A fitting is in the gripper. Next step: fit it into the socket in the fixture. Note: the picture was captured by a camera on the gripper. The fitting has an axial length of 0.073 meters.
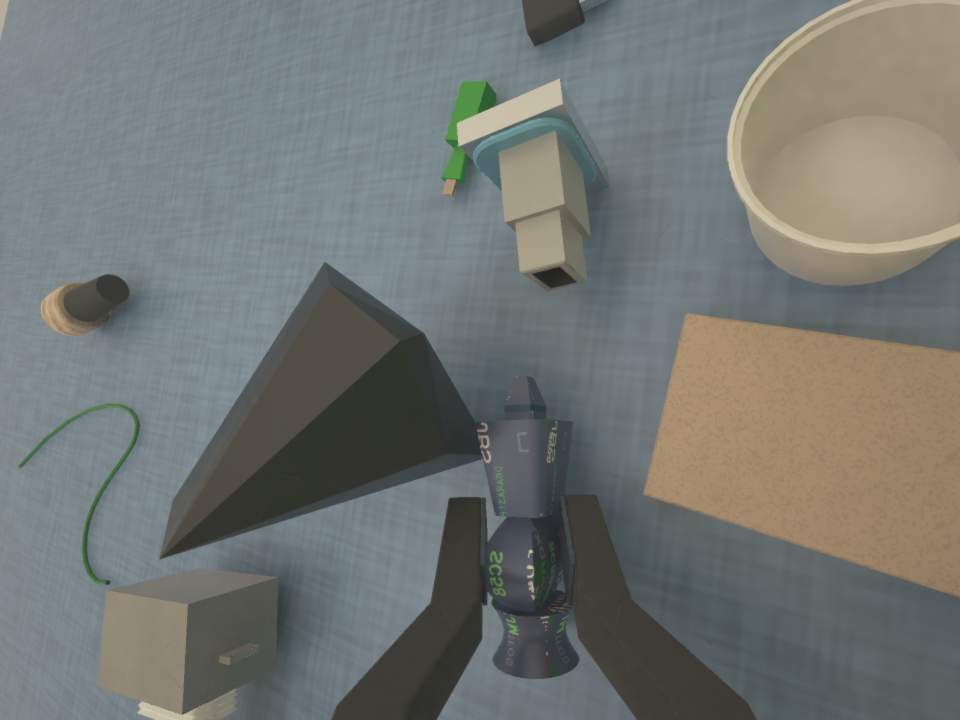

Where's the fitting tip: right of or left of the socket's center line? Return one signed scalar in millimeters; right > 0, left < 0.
-11
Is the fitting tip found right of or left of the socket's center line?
left
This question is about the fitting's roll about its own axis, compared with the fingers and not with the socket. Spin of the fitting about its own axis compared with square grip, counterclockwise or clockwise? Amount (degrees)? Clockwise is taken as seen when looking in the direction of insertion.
22° counterclockwise
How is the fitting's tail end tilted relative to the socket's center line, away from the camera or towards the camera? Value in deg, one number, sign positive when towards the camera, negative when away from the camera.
-1
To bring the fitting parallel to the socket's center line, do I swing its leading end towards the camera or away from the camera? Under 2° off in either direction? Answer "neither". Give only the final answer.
neither
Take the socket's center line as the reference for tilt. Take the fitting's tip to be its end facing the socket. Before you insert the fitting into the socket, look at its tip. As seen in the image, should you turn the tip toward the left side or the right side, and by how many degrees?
The left side, 3 degrees
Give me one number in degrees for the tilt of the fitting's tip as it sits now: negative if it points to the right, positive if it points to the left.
-3°
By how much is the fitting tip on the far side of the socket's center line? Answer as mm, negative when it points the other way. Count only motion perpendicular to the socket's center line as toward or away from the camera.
14
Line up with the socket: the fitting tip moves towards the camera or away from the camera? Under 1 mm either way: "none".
towards
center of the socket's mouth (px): (555, 278)
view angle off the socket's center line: 71°
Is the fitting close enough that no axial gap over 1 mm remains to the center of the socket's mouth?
no
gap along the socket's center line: 23 mm
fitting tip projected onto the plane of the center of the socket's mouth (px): (517, 298)
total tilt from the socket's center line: 3°
